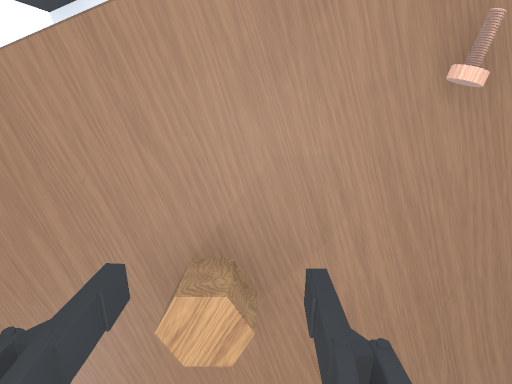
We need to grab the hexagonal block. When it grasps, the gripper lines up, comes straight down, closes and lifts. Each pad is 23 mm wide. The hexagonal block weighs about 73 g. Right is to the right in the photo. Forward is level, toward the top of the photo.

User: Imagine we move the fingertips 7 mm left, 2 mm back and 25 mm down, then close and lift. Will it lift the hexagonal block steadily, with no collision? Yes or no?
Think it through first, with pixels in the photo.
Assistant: Open fingertips: [133, 260] and [288, 264]
Their height above the table: 29 mm
Way in: clear.
Between the pads: nothing. They close 3 mm to the side of it.
Answer: No

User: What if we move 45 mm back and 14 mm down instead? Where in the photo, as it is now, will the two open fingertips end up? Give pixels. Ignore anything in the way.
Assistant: [146, 326] and [298, 330]

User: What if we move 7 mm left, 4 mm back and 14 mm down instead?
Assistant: [127, 273] and [289, 277]

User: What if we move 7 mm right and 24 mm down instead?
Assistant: [154, 258] and [311, 262]
